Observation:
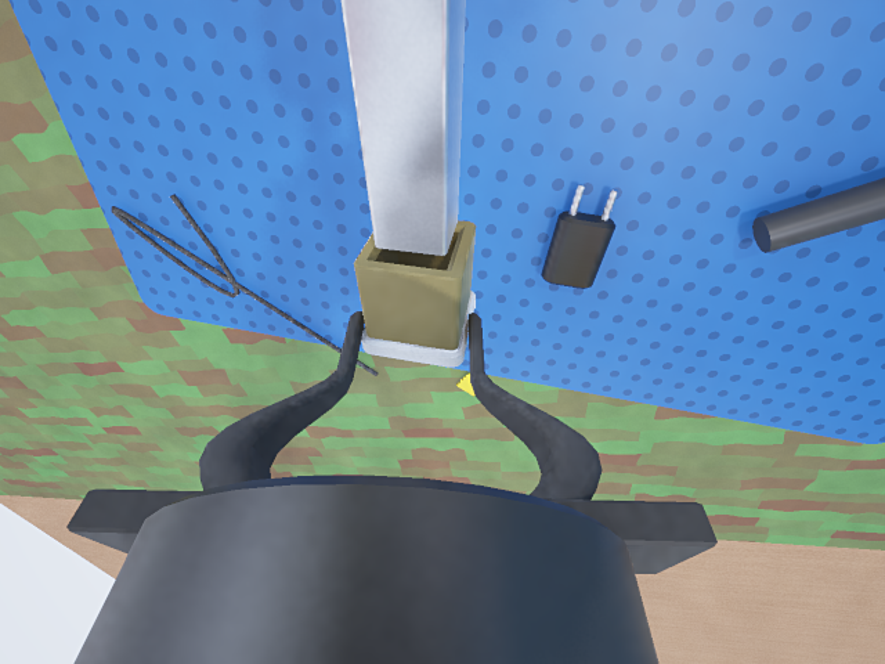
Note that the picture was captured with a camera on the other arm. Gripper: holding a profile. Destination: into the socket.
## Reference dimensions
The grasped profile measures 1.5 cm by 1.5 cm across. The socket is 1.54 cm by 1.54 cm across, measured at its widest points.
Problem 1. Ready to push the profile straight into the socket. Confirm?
Yes. It's lined up and straight, so push it straight in.

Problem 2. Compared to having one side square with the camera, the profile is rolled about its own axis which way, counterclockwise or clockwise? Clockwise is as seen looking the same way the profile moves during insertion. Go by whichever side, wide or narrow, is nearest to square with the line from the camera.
Clockwise
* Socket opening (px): (418, 241)
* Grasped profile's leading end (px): (418, 232)
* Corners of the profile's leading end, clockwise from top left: (394, 211), (458, 218), (445, 256), (373, 247)
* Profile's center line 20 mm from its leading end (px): (413, 132)
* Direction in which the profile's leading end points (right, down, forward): [0.00, 0.70, 0.72]
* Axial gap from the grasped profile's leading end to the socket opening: 2.3 mm
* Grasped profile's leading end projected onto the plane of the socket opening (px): (418, 241)
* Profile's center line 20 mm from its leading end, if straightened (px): (414, 132)
